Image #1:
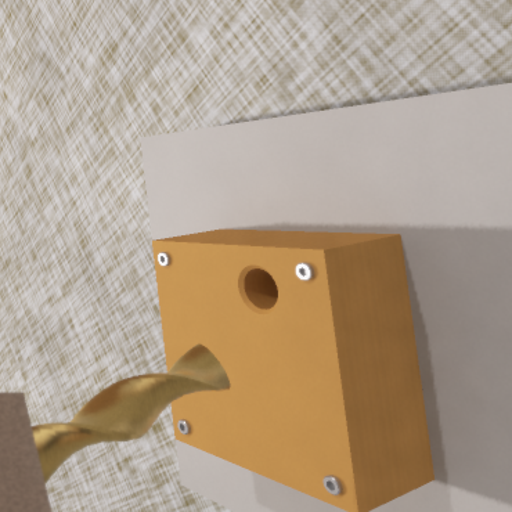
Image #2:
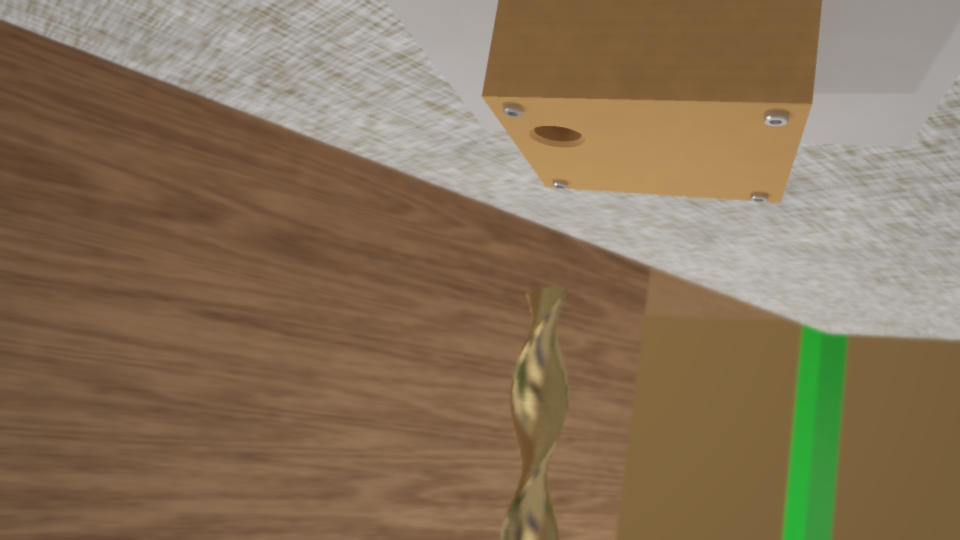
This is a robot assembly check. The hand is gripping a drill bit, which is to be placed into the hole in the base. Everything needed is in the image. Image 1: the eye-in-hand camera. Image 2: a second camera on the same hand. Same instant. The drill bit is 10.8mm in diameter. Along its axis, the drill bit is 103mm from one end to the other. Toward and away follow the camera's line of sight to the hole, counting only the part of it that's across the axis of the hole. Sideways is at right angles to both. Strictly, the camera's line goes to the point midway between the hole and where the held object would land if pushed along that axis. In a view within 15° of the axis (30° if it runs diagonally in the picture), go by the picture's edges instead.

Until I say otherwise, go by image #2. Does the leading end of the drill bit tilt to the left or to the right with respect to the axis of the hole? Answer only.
left
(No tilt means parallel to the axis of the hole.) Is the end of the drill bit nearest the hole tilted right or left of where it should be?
left
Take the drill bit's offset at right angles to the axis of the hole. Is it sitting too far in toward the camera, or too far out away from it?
Too far in toward the camera
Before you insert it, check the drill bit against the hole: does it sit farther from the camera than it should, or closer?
Closer
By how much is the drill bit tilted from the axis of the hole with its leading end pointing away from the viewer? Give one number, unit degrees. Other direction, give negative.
+6
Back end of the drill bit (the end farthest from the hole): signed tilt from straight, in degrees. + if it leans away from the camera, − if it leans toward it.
-6°
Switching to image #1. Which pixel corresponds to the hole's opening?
(257,289)
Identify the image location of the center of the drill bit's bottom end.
(212,366)
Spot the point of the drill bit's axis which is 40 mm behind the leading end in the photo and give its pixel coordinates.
(73,437)
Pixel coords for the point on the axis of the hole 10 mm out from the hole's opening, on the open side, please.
(231,295)
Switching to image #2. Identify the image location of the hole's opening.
(557,137)
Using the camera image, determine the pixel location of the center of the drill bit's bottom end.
(546,292)
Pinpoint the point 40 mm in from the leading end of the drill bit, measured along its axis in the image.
(531,512)
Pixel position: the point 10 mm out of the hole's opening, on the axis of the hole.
(550,178)
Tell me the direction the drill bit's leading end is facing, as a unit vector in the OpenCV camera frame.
[0.09, -0.96, 0.27]
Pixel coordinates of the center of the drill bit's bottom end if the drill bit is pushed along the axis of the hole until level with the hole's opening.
(575,99)
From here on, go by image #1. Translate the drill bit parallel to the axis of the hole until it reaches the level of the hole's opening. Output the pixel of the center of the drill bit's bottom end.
(332,332)
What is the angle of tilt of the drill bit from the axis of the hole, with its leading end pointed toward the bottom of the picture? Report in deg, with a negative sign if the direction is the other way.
-7
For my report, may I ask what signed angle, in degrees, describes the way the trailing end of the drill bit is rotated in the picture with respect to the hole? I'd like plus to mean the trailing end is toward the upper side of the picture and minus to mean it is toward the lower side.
-7°
